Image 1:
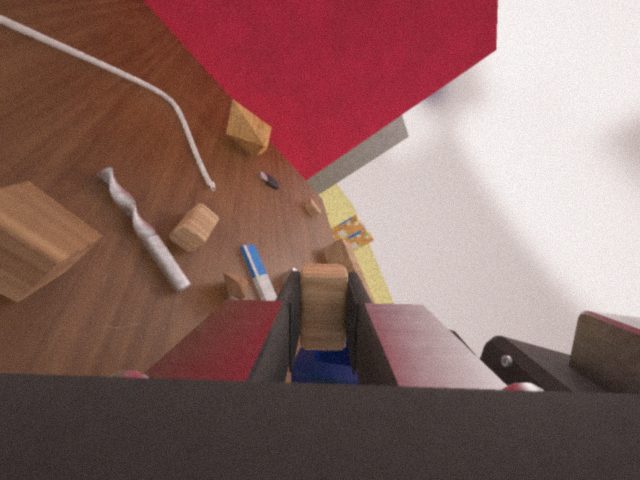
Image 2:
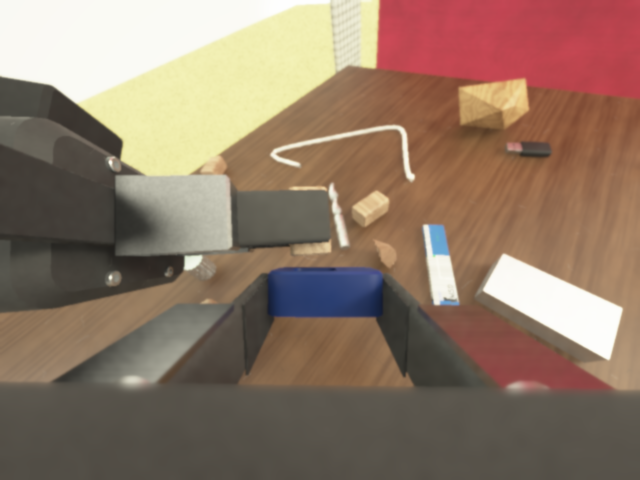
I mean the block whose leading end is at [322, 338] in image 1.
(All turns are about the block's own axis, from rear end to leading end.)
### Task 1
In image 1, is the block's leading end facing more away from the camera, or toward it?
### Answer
away
